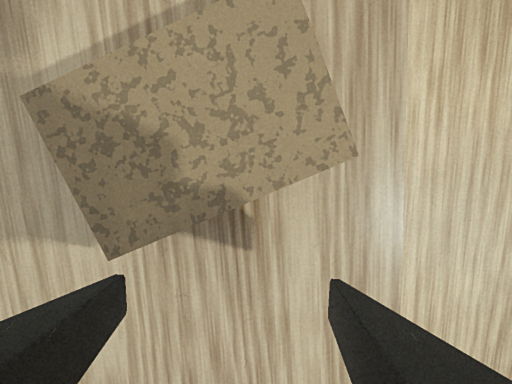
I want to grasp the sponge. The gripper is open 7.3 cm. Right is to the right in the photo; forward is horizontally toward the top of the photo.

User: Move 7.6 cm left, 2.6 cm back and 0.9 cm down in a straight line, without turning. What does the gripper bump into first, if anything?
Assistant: Nothing
